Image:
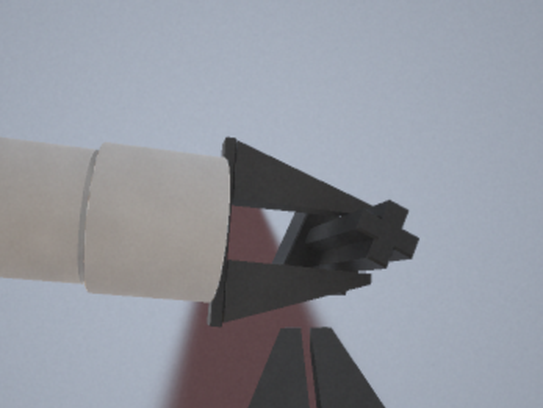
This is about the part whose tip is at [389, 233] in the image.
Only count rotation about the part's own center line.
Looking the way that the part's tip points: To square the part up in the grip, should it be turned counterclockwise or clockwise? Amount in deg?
21.3 degrees clockwise
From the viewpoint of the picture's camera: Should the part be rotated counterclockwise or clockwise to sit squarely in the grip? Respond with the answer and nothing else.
Counterclockwise
